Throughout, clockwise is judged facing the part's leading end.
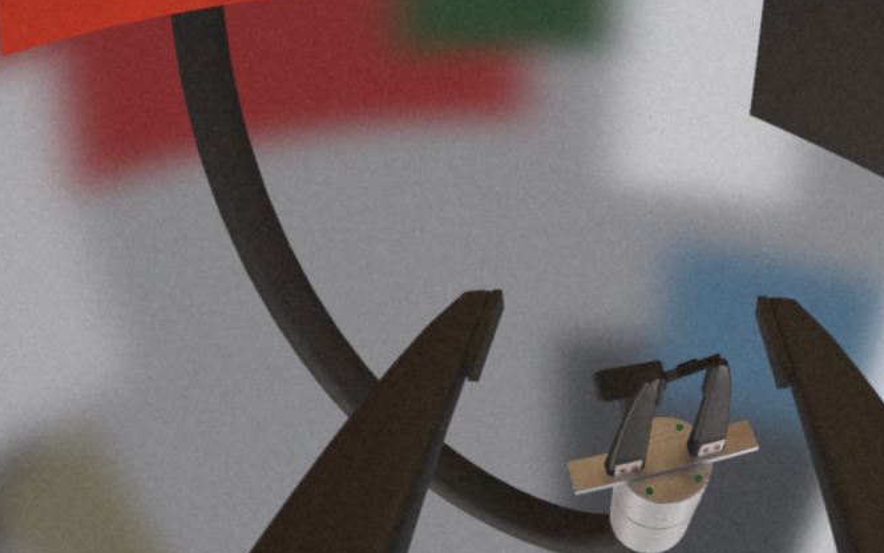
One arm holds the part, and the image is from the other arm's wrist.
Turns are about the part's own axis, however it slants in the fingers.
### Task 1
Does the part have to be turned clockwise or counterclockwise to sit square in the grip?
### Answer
Clockwise
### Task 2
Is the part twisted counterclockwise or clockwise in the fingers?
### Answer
Counterclockwise
